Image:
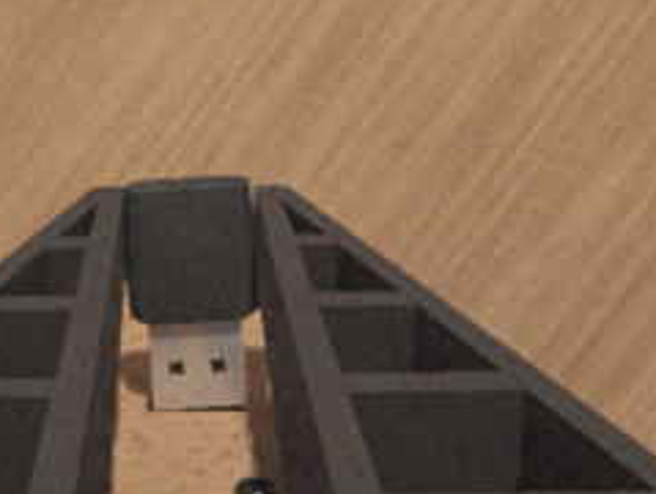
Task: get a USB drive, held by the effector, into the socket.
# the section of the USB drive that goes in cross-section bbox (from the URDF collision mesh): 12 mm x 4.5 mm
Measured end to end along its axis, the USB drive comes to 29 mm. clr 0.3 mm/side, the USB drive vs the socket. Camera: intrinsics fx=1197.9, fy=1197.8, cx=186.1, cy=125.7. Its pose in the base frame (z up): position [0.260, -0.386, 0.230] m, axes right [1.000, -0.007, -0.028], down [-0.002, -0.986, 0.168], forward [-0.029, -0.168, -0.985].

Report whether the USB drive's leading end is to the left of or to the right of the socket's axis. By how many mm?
right, 0.5 mm

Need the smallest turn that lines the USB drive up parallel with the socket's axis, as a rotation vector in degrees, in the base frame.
[0, 0, -3]

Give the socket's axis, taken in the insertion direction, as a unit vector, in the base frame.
[0.00, -1.00, 0.00]

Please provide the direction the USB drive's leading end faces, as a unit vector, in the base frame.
[0.05, -1.00, 0.00]

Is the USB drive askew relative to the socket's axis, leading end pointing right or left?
right

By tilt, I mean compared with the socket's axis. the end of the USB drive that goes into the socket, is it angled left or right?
right

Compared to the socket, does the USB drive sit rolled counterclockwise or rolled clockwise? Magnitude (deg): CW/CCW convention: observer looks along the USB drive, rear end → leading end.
counterclockwise, 2°

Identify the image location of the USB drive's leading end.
(199,402)

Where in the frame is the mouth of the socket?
(196,403)

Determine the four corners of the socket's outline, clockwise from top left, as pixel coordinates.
(148,395), (244,396), (245,412), (146,411)

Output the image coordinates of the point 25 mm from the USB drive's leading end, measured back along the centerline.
(188,215)

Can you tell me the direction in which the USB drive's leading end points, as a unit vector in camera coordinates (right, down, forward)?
[0.06, 0.98, 0.17]

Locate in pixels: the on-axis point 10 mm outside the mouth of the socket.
(195,330)

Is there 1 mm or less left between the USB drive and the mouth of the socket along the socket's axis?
yes

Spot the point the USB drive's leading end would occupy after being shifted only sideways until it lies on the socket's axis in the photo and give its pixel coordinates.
(196,400)

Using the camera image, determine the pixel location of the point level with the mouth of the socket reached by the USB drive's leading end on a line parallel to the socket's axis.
(199,405)

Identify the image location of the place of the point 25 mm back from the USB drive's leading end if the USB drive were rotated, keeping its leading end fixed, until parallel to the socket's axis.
(198,214)
